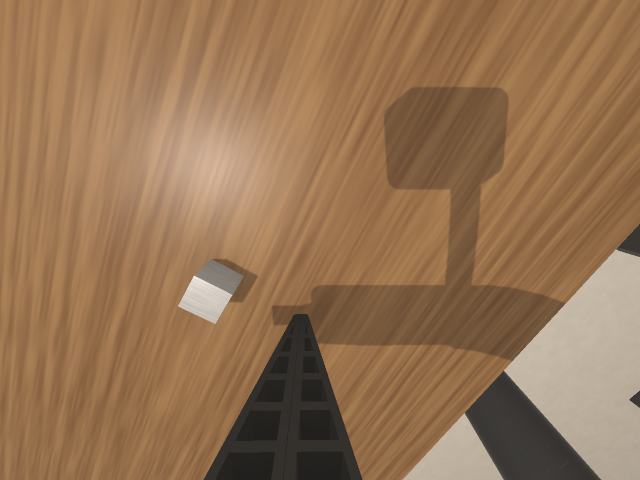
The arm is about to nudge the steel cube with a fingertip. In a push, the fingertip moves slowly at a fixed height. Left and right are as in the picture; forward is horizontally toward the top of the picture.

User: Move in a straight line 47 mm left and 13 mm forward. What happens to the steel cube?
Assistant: It slides, and turns clockwise by about 30° (seen from above).

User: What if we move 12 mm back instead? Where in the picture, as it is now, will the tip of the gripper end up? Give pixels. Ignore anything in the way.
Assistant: (301, 338)
